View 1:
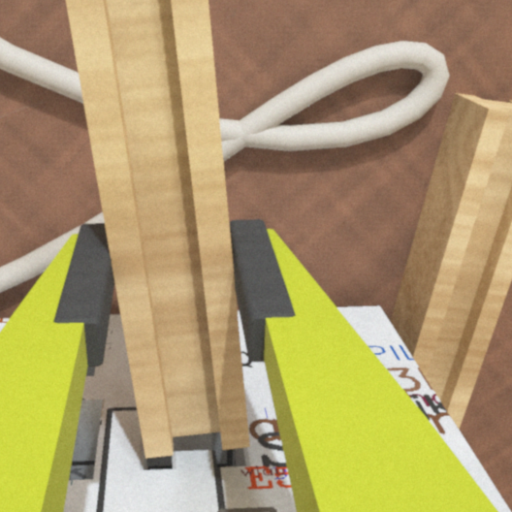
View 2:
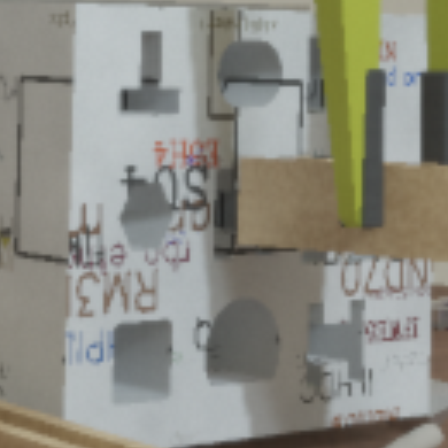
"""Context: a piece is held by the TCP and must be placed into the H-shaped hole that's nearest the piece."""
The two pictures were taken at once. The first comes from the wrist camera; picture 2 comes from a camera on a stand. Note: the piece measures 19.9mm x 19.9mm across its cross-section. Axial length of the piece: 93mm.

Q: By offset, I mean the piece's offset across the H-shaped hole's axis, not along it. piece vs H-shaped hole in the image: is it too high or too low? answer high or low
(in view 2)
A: high
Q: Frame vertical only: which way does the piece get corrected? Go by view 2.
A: Toward the bottom
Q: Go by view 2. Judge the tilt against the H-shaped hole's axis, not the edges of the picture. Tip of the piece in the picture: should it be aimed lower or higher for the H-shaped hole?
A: higher
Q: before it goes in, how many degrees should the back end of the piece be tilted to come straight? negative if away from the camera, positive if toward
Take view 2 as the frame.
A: +5°
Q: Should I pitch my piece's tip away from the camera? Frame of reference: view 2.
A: Yes.
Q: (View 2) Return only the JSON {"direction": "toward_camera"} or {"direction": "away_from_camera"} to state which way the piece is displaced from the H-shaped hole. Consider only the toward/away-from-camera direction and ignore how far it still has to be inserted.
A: {"direction": "toward_camera"}
